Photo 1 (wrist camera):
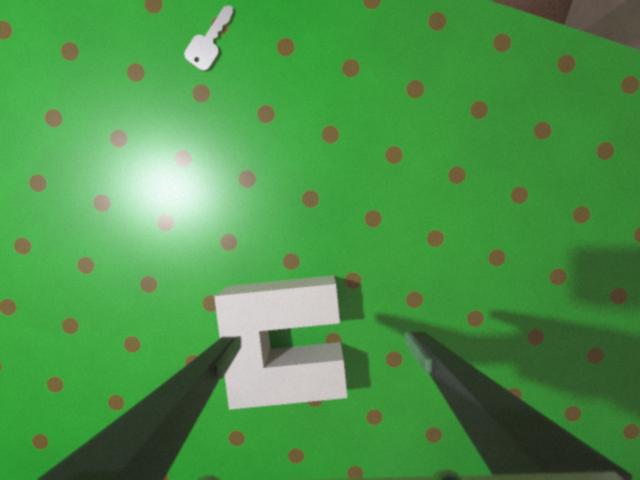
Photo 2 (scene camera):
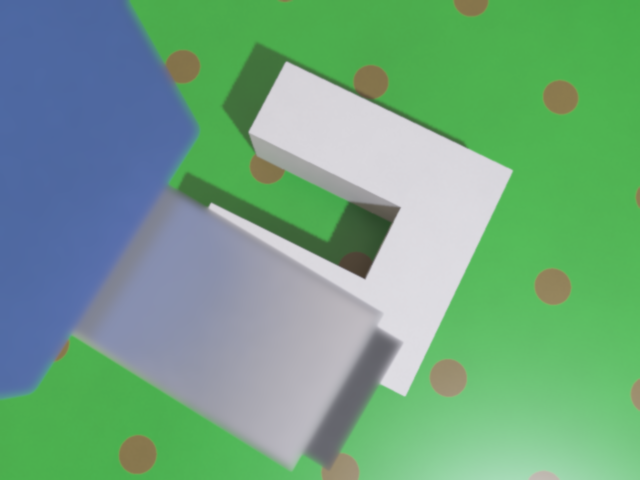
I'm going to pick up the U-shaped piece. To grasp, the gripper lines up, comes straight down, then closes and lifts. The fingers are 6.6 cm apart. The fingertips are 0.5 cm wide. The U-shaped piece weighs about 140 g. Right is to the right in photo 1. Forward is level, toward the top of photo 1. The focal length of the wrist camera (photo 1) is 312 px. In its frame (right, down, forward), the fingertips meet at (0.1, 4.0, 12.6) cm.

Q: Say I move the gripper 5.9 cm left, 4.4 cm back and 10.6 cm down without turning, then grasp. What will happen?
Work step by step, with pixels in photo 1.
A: Open fingertips: (200, 342) and (287, 339)
Their height above the table: 0.8 cm
Way in: clear.
The fingers overlap it by 2.3 cm from their tips.
Width at the pads: 2.6 cm
Once gripped, the pads press on it head-on.
Weight: about 140 g
Center of mass: (279, 339), 2.5 cm horizontally from the middle of where it's gripped
The pads can hold that.
Answer: It's held firmly, and lifts cleanly.

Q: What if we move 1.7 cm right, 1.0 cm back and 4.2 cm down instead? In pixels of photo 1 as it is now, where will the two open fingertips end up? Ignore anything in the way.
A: (293, 328) and (416, 325)

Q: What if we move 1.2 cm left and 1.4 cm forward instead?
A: (209, 307) and (374, 303)
